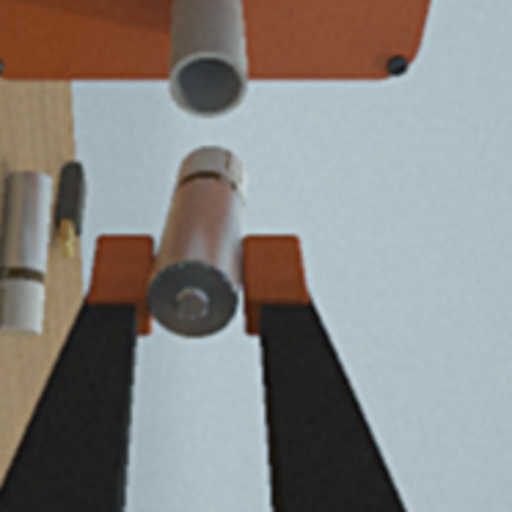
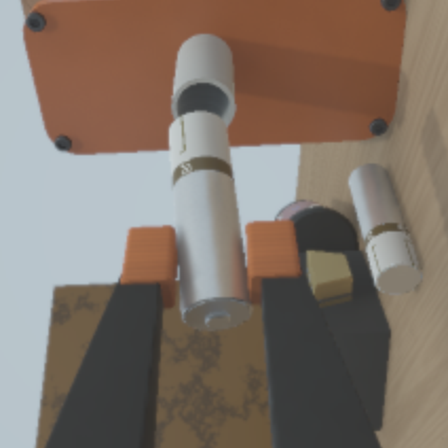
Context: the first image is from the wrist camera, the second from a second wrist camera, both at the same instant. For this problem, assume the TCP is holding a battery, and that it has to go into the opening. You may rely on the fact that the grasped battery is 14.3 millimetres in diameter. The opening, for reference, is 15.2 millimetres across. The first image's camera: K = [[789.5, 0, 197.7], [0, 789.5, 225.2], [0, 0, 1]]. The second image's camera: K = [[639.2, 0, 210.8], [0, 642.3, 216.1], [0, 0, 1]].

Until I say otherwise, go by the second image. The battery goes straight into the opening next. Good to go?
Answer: No. Tilt the battery's rear end 6° left and 18° closer to the camera, pivoting on its tip. Move the battery 1.2 mm right and 5.8 mm farther from the camera. Then guide it straight in.
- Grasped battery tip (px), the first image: (211, 176)
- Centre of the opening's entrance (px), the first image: (208, 86)
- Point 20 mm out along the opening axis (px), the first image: (209, 141)
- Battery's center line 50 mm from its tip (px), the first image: (192, 301)
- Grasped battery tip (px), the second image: (197, 131)
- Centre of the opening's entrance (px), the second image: (203, 107)
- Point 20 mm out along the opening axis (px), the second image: (202, 143)
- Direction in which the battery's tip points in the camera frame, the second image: [-0.09, -0.81, 0.58]
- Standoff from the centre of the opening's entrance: 24.4 mm
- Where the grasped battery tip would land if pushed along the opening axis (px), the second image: (199, 88)
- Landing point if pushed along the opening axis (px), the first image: (210, 107)
